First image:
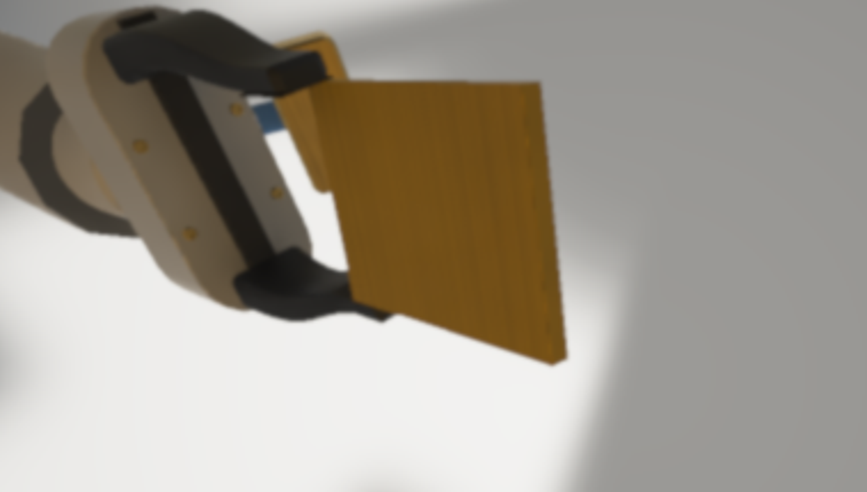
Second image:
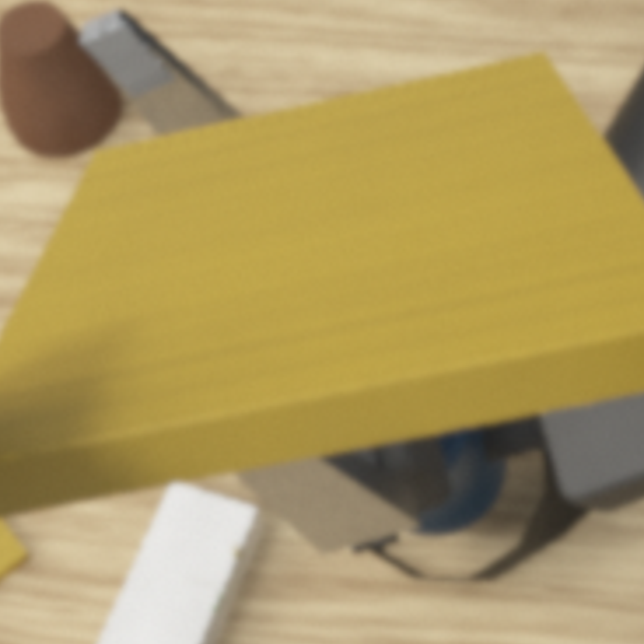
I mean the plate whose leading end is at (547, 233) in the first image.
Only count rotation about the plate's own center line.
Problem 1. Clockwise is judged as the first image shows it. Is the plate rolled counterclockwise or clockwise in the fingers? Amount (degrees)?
13° clockwise
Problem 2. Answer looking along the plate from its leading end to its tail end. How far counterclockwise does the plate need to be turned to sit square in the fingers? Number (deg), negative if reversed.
13
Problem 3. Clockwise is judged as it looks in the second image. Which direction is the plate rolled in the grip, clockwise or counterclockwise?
counterclockwise
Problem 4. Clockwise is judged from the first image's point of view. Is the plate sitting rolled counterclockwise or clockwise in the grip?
clockwise
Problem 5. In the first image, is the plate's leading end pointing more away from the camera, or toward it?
toward
